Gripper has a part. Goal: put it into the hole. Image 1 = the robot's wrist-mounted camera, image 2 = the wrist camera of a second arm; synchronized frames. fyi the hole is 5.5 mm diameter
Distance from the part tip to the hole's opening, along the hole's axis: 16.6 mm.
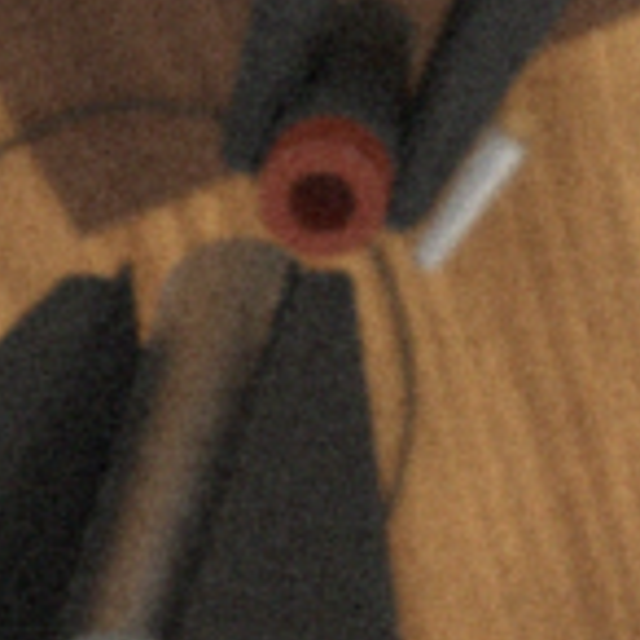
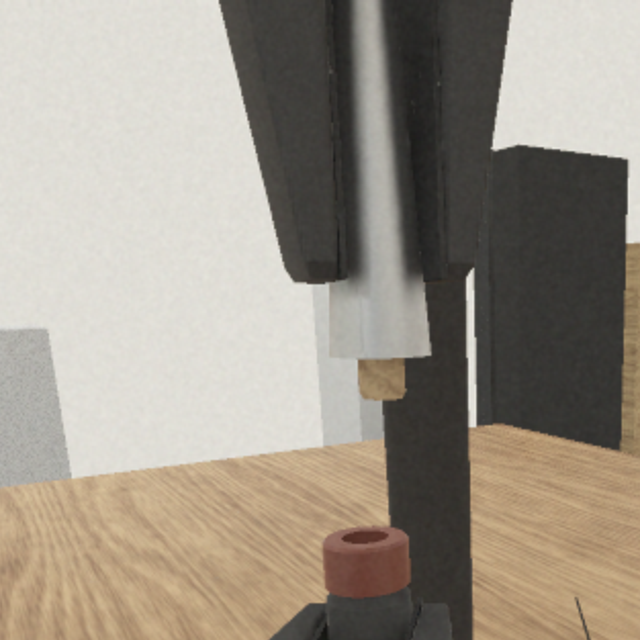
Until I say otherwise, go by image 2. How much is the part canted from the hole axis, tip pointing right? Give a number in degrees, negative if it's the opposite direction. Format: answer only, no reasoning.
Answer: 0
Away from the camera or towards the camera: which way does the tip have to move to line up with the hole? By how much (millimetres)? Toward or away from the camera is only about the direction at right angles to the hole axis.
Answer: 1.5 mm away
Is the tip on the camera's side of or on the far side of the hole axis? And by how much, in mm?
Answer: 1.5 mm to the camera's side
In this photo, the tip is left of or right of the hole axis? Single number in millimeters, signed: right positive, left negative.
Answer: 2.9
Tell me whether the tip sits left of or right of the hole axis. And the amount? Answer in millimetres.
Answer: 2.9 mm right
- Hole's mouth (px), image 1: (321, 203)
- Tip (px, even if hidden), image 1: (254, 279)
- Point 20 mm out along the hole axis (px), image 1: (285, 330)
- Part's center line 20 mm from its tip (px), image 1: (199, 443)
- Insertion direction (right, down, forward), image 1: [-0.01, -0.34, 0.94]
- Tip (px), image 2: (382, 398)
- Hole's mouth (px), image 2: (365, 536)
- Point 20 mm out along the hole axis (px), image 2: (355, 367)
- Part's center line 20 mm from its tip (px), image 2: (373, 210)
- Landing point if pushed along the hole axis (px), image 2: (390, 538)
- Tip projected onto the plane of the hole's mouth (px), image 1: (288, 179)
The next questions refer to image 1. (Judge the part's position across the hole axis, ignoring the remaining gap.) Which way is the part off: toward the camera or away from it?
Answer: Toward the camera, 1.2 mm.
